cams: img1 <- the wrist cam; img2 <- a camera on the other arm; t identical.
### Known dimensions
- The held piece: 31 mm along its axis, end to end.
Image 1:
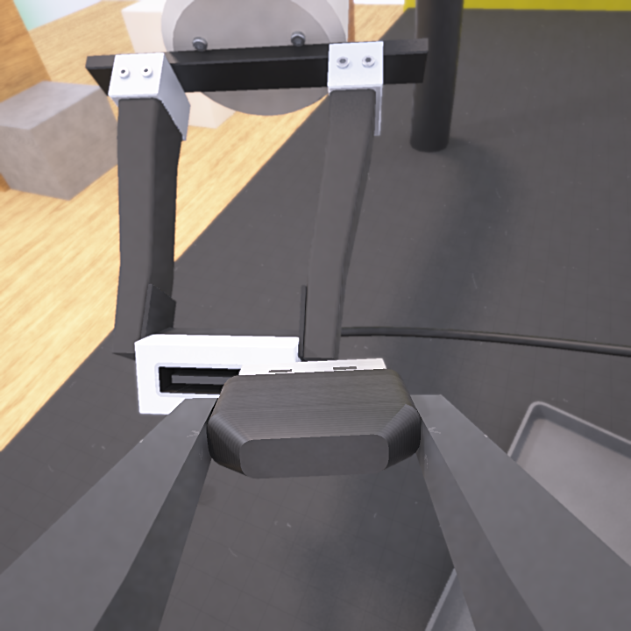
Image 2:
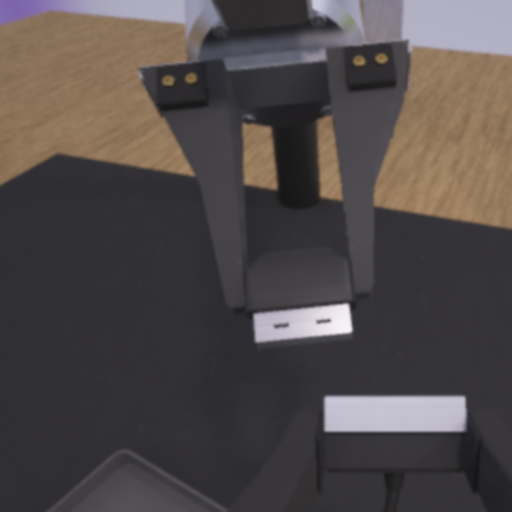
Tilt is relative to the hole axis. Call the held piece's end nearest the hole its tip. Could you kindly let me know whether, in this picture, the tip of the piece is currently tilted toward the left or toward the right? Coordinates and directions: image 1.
The tip is tilted toward the left.
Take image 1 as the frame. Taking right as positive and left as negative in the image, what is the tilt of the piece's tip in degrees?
-7°
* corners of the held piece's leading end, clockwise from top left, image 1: [242, 364], [382, 357], [382, 386], [245, 392]
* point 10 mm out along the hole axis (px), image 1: [201, 393]
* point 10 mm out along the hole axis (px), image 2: [393, 369]
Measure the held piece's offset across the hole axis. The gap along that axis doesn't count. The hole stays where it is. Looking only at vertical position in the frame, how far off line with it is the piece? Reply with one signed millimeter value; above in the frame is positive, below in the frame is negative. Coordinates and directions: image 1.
+8.3 mm
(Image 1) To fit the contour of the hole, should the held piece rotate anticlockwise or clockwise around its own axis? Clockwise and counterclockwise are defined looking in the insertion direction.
clockwise
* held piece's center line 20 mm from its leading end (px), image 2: [299, 284]
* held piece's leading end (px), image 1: [313, 375]
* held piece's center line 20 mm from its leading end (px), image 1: [313, 420]
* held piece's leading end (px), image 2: [304, 340]
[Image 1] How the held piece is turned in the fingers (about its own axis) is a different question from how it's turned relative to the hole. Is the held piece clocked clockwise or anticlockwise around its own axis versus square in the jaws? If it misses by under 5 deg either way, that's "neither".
neither
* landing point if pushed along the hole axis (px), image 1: [321, 354]
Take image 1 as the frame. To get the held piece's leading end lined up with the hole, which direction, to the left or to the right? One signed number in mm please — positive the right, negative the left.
-29.4
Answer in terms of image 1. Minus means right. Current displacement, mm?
-29.4 mm
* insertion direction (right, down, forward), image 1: [0.11, -0.17, 0.98]
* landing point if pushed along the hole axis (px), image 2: [303, 396]
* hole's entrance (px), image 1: [214, 381]
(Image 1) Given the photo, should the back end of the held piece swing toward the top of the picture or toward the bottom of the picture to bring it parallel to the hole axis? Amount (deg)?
7 deg up
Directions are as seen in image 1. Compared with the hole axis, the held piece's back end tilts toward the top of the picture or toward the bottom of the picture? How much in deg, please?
7 deg down
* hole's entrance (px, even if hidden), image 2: [393, 398]
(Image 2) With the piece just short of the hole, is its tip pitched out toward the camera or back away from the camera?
Out toward the camera
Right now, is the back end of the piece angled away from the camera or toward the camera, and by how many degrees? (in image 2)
Away from the camera, 7 degrees
